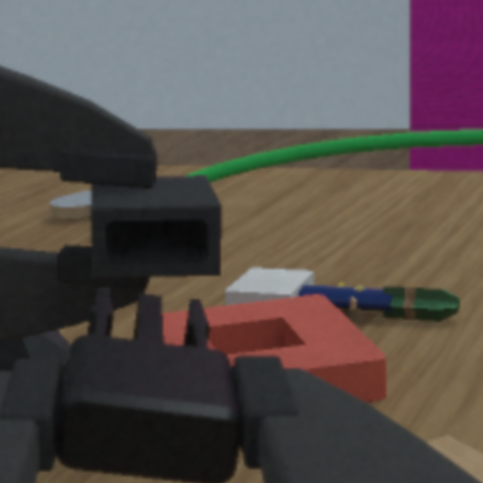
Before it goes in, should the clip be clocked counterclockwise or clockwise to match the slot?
counterclockwise

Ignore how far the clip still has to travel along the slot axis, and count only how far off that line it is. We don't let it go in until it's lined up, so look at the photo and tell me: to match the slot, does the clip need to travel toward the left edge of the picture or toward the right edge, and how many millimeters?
Toward the right edge, 3.1 mm

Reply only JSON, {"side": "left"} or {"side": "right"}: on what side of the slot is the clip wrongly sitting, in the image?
{"side": "left"}

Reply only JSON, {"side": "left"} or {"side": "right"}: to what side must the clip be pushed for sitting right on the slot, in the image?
{"side": "right"}

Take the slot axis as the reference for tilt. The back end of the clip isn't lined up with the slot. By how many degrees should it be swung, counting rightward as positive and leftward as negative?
+2.3°

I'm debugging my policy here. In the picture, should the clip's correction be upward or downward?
Upward

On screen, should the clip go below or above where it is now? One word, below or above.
above

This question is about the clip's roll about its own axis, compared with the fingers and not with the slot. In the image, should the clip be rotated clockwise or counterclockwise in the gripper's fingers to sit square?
counterclockwise

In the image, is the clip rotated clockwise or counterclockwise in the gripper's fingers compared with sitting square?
clockwise

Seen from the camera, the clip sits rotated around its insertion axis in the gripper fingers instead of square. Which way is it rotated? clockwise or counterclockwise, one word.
clockwise

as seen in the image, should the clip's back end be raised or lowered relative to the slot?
it should be raised.

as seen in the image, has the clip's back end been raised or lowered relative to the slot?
it's been lowered.
